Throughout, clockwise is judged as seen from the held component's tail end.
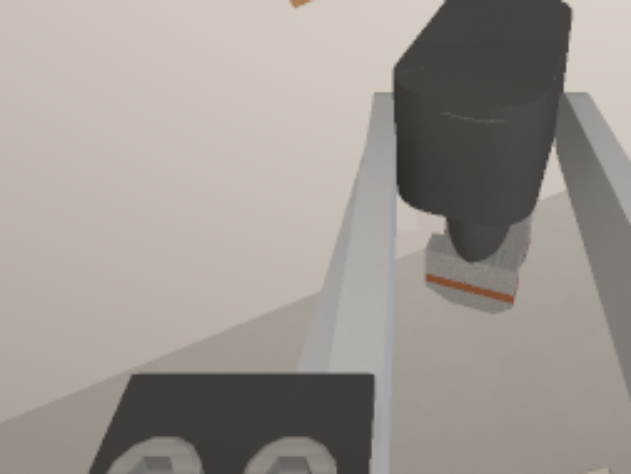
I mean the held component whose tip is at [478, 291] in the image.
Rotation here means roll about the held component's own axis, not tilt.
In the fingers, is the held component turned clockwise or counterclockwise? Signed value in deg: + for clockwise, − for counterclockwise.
+20
